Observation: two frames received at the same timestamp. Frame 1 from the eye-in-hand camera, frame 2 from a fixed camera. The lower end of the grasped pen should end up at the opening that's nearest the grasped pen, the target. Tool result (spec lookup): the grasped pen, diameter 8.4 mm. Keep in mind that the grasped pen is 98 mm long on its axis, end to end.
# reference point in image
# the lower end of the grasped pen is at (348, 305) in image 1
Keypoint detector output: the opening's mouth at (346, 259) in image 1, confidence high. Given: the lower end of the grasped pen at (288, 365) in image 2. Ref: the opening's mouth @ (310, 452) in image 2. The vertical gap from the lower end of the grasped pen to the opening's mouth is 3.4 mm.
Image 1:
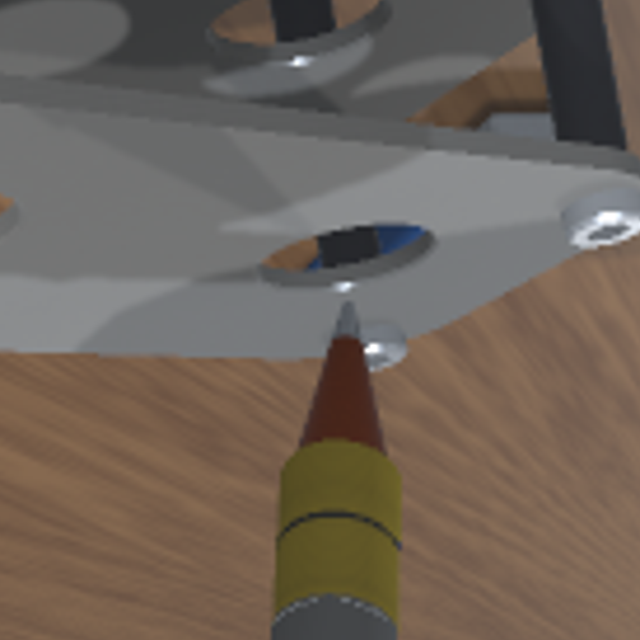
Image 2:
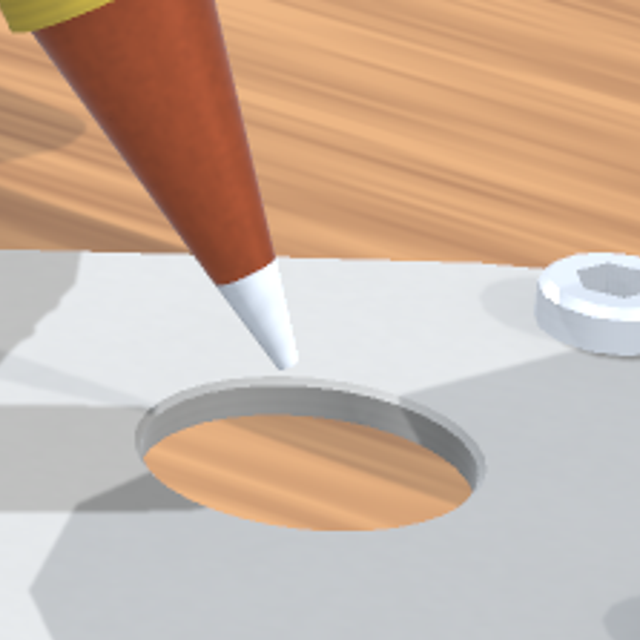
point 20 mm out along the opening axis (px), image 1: (403, 544)
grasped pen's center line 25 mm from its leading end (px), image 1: (336, 592)
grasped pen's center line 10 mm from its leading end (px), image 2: (179, 126)
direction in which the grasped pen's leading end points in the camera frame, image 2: [0.42, 0.88, 0.24]
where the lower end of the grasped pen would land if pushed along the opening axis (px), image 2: (280, 445)
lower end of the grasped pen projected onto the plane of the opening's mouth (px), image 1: (338, 256)
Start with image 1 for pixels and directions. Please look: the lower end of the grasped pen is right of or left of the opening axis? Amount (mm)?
left, 0.5 mm
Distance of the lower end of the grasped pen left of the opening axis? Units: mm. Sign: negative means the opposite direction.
0.5
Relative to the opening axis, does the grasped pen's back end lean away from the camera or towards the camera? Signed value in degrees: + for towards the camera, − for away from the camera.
30
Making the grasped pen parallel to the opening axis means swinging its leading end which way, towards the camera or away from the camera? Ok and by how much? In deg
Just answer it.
towards, 30°
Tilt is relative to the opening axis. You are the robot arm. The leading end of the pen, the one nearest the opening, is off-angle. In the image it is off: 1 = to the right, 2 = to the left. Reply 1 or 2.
1
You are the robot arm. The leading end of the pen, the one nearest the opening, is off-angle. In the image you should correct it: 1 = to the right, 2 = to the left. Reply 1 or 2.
2
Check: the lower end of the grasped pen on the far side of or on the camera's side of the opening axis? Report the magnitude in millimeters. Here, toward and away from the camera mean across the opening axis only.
camera's side, 1.1 mm
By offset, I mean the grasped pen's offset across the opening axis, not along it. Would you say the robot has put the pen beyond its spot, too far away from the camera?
No
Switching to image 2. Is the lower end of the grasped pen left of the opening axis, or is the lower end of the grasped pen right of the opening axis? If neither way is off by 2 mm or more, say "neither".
neither
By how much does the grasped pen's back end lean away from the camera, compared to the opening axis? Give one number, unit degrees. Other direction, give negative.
11
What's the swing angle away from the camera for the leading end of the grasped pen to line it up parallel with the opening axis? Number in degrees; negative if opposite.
11
